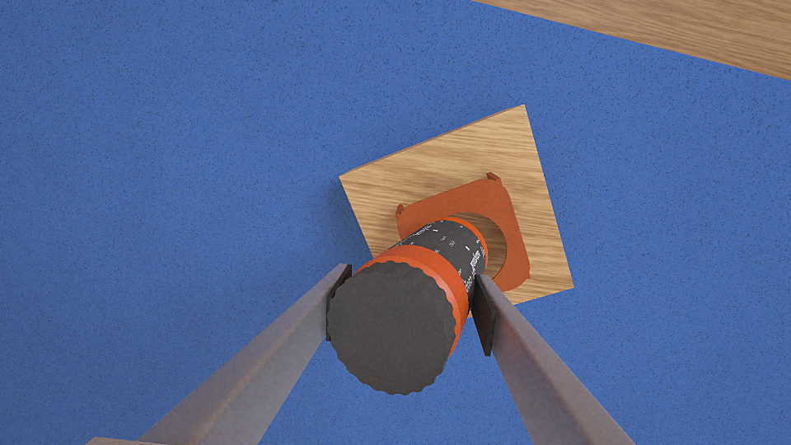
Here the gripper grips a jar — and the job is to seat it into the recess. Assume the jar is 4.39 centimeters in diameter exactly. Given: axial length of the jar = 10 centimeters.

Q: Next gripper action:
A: Tilt the jar's rear end 15 degrees right and 10 degrees away from the camera, pivoting on its leading end. Move the jar 8.6 mm right and 8.9 mm away from the camera. Then push it straight in.
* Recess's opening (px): (464, 252)
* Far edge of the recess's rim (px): (475, 288)
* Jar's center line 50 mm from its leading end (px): (426, 281)
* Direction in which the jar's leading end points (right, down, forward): [0.37, -0.18, 0.91]
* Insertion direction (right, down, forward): [0.08, -0.27, 0.96]
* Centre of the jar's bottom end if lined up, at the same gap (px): (468, 262)
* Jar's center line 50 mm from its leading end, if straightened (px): (459, 293)
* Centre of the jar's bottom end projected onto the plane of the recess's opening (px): (448, 243)
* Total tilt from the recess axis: 18 degrees
